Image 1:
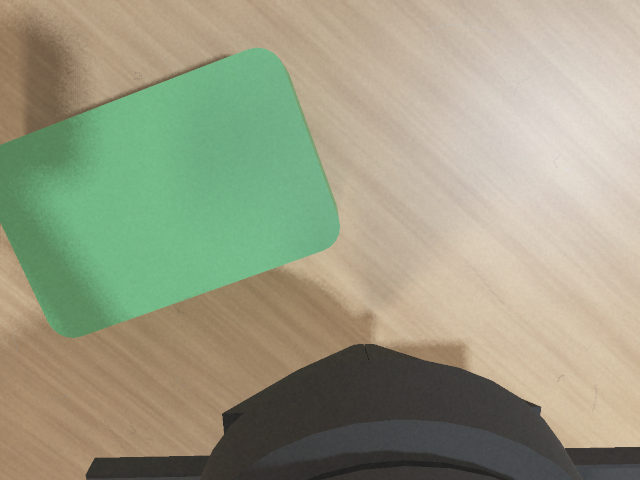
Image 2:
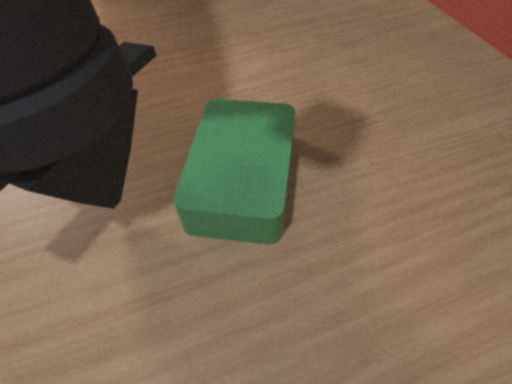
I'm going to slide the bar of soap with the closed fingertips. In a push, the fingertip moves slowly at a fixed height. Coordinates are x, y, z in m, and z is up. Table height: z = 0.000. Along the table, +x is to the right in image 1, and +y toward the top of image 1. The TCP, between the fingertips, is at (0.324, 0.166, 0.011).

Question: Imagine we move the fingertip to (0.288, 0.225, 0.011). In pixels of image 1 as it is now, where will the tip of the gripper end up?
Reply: (237, 158)

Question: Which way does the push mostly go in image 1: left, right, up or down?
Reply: up

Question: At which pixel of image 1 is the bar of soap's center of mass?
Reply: (172, 194)

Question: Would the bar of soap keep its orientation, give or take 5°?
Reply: No

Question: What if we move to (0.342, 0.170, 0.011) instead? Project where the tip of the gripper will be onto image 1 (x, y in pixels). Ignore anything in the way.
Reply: (426, 347)
